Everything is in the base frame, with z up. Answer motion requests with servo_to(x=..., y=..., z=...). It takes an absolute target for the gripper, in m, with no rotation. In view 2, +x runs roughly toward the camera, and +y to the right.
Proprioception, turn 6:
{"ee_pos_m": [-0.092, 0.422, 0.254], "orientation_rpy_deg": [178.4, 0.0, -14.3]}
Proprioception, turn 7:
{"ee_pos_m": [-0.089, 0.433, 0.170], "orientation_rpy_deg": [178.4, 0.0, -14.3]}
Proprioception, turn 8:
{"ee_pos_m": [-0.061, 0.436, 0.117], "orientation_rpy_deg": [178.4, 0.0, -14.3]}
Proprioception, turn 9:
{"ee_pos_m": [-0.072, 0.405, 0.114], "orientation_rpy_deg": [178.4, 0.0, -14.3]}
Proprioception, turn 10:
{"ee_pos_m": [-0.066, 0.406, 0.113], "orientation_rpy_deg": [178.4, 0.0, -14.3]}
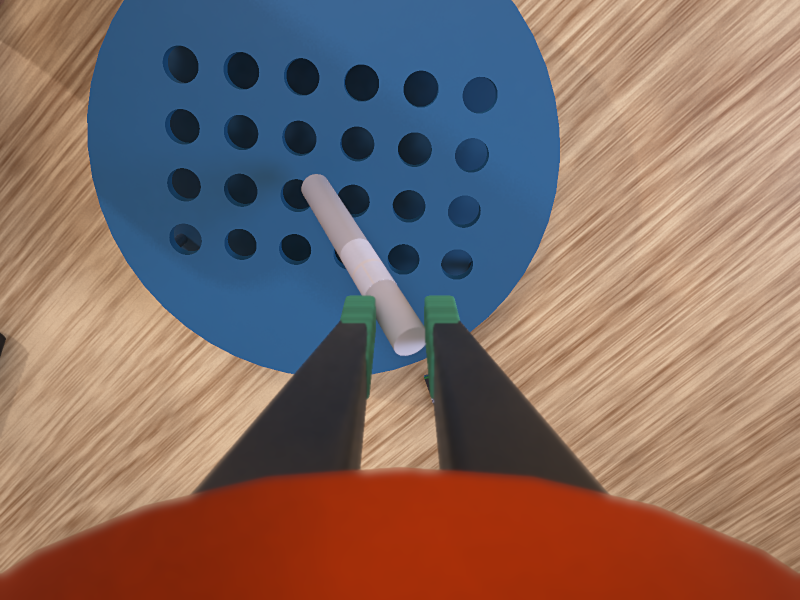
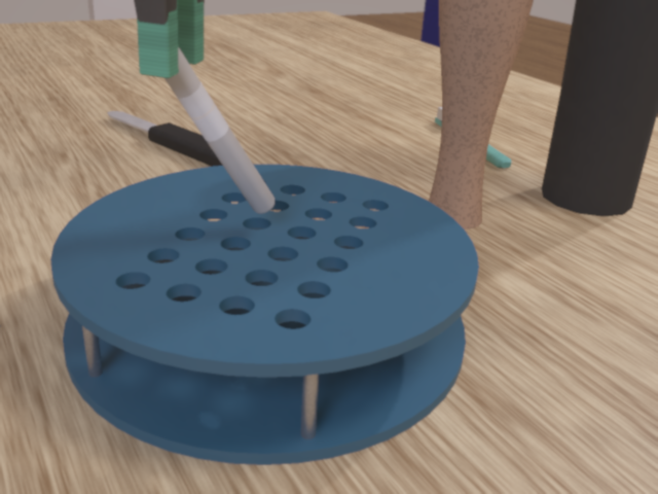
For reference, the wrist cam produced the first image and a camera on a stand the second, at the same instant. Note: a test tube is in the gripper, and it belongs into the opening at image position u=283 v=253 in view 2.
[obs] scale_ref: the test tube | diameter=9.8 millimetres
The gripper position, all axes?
[-0.066, 0.406, 0.113]
